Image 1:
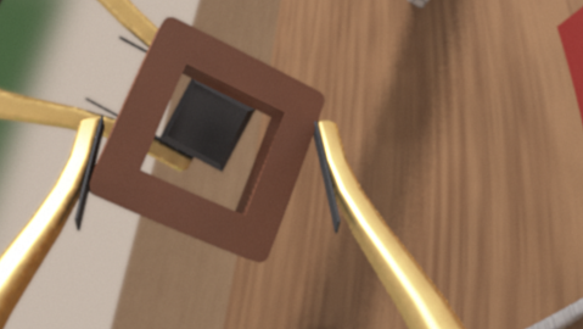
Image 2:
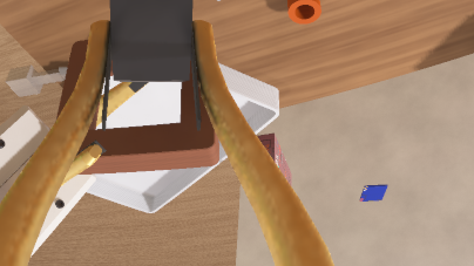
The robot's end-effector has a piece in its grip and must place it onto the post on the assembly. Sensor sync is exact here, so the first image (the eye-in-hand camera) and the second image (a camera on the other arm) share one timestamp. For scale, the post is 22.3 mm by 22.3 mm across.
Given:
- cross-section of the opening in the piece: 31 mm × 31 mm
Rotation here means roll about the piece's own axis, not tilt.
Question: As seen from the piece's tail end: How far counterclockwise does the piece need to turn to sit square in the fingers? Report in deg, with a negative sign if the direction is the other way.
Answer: 22
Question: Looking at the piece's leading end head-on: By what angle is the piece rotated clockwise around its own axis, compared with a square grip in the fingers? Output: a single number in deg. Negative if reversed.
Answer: -22
